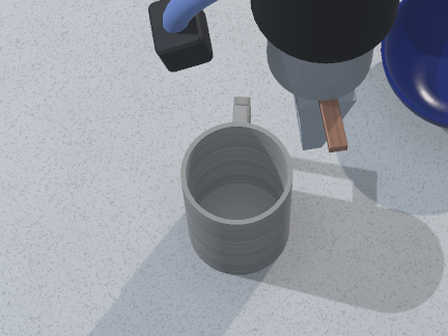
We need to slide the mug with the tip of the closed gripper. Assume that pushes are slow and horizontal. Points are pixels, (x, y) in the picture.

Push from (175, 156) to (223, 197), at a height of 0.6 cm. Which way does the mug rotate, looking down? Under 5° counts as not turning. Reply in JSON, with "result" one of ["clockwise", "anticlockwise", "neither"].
{"result": "neither"}
